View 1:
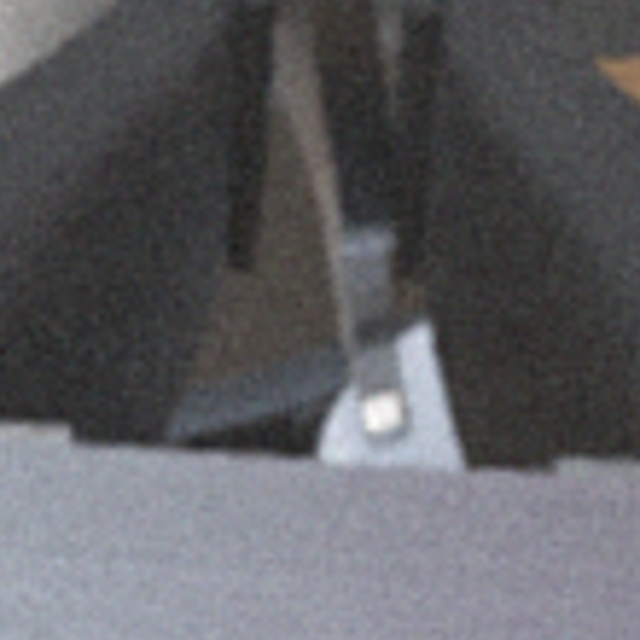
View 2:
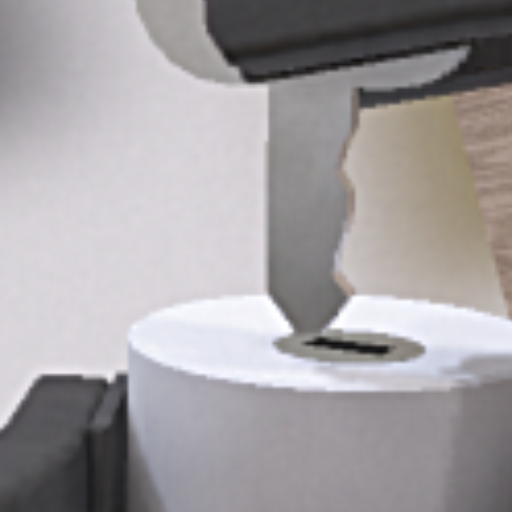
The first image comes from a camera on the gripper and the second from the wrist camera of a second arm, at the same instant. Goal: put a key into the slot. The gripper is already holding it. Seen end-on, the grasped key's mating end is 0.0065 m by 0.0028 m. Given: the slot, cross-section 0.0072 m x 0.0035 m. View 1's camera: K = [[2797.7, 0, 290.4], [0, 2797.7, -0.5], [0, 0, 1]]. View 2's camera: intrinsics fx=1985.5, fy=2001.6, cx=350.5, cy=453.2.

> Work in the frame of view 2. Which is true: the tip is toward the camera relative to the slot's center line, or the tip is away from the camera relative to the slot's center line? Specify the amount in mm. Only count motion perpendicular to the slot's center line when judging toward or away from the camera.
toward, 8.1 mm
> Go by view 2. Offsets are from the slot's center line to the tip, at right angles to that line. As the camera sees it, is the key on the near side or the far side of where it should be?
the near side
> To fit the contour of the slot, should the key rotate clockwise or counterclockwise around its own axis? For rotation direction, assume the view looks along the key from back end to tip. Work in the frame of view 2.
clockwise
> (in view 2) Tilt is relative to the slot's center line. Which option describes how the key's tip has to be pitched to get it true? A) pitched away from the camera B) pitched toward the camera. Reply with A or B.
A
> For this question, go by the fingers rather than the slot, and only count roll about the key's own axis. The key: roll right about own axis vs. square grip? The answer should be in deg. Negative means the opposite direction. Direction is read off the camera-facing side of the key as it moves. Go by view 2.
11
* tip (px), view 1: (387, 438)
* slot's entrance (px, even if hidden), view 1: (527, 453)
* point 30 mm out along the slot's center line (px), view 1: (459, 49)
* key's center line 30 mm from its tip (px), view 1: (318, 20)
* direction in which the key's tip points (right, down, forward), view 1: [0.15, 0.89, 0.42]
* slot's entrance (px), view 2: (349, 346)
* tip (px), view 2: (311, 331)
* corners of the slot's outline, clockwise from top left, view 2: (300, 345), (318, 337), (398, 348), (381, 356)
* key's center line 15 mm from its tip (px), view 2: (313, 132)
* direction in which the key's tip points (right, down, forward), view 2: [-0.01, 0.97, 0.24]
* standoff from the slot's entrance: 2.9 mm
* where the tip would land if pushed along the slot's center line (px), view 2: (310, 368)
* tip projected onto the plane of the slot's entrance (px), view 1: (394, 474)
